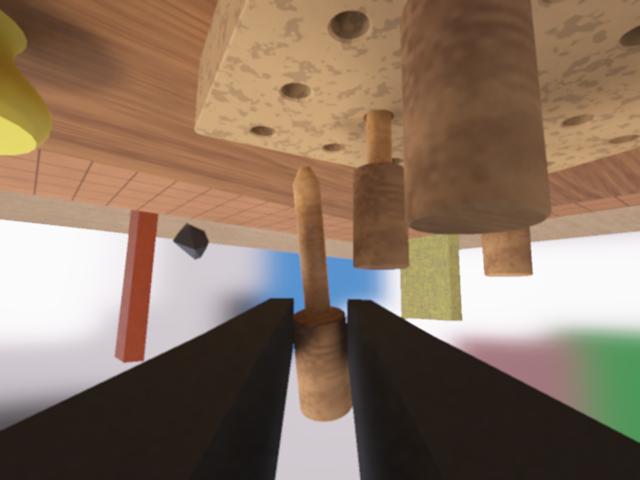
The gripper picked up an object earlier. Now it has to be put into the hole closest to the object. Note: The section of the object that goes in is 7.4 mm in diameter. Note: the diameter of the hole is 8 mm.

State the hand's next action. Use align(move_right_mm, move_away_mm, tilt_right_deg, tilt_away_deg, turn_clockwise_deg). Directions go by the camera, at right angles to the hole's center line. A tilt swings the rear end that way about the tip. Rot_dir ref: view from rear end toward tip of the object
align(-2.9, -4.7, -7, -17, 0)

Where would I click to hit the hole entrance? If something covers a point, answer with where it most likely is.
(296, 92)

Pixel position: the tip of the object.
(304, 166)

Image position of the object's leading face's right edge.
(310, 166)

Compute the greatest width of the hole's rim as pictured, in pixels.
30 px

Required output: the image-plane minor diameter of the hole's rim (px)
16 px

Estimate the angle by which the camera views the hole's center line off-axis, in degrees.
59 deg

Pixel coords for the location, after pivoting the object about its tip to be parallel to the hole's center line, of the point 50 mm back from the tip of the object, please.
(300, 359)

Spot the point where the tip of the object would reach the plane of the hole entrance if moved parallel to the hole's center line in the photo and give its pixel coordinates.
(306, 102)

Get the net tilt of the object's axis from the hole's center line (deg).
18 deg
